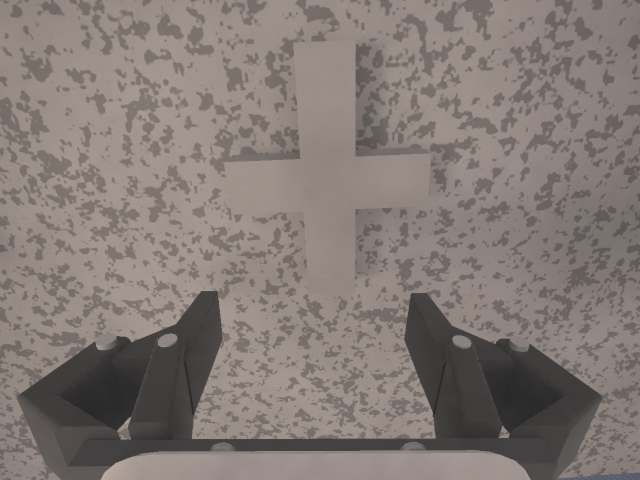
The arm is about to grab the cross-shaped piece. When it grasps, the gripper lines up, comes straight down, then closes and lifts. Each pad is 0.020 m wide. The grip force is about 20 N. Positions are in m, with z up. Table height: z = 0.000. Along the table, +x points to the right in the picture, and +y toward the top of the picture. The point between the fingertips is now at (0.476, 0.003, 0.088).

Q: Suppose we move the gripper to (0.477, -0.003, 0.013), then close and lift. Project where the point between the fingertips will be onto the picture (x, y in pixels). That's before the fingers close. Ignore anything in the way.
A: (315, 243)

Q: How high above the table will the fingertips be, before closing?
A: 0.013 m

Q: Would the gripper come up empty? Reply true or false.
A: false

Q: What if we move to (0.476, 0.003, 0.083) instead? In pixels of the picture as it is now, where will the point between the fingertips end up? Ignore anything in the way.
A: (314, 308)

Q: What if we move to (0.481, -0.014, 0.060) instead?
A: (325, 310)
